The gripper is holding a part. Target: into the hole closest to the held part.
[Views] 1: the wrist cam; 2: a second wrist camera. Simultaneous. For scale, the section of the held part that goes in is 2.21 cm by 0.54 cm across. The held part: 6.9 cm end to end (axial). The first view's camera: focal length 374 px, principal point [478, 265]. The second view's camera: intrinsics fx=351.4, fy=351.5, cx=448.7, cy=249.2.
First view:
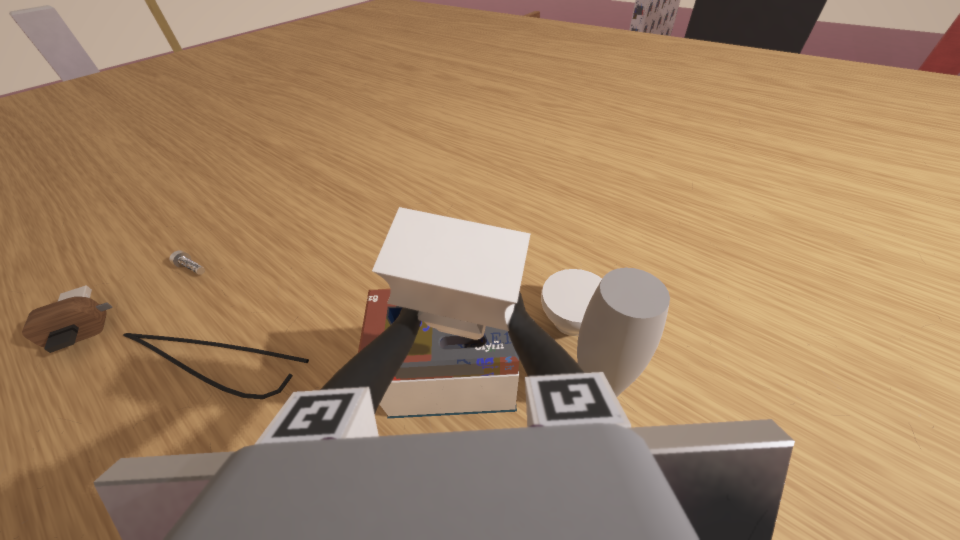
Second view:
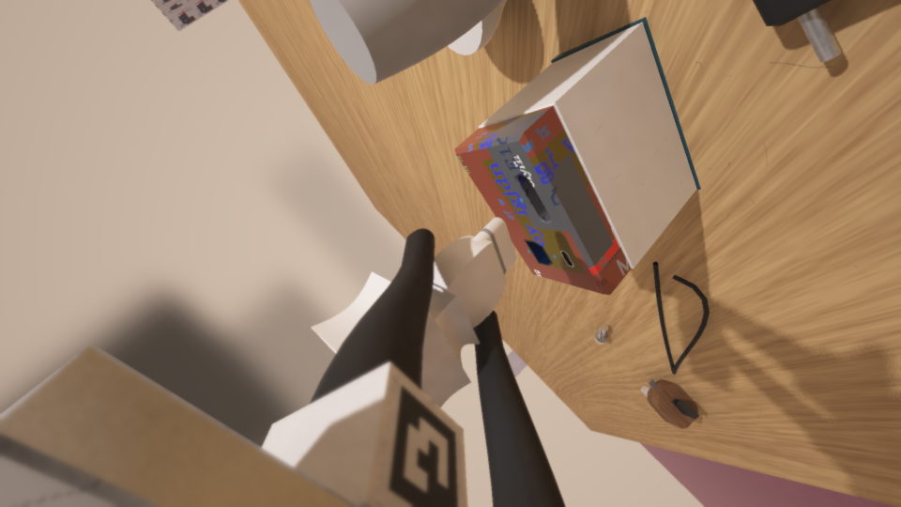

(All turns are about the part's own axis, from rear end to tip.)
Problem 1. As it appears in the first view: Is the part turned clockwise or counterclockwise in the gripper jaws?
Clockwise
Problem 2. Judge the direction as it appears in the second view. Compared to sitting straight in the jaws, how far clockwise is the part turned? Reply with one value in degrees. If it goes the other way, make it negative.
15.8
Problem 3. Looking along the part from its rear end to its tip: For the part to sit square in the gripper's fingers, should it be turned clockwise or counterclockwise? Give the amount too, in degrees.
Counterclockwise, 15.8°
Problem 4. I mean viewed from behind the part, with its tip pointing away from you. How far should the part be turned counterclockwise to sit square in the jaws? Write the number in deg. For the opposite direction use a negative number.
15.8
